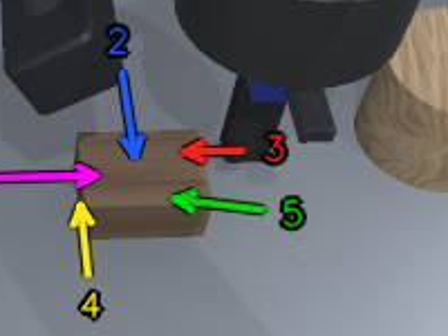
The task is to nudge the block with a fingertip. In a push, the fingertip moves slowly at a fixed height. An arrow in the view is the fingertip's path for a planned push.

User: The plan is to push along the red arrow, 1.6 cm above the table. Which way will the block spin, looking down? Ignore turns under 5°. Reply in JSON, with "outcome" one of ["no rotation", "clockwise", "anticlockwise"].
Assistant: {"outcome": "anticlockwise"}
